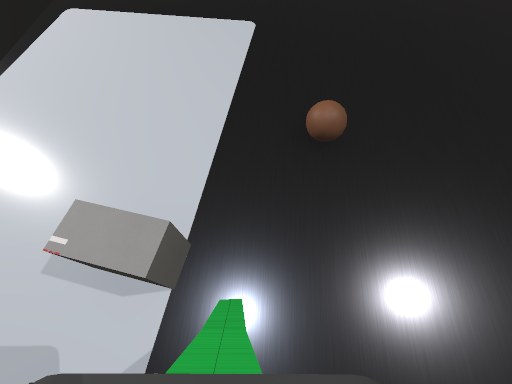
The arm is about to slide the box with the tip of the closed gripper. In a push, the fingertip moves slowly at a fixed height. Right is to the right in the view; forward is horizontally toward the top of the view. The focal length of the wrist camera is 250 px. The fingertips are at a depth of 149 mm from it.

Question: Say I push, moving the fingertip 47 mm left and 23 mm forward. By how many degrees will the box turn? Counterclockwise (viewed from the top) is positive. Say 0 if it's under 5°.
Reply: 0

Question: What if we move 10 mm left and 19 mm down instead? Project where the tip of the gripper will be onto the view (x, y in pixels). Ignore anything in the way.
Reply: [219, 306]

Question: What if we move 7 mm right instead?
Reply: [242, 304]

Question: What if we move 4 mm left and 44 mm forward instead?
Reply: [228, 232]

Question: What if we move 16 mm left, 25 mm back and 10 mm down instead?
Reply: [204, 351]

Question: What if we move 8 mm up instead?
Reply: [229, 303]
